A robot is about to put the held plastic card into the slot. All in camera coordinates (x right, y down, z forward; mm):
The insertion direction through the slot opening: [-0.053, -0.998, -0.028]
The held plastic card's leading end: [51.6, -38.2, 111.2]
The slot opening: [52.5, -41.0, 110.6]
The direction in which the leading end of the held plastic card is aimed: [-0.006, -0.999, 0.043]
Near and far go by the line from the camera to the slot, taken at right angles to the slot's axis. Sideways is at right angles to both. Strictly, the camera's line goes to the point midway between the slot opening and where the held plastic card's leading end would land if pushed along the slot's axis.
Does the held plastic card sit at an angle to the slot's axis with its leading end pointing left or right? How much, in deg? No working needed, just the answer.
1° right

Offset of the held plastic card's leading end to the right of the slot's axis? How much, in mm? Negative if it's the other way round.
-1.1

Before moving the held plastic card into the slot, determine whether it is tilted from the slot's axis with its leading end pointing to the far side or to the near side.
far side
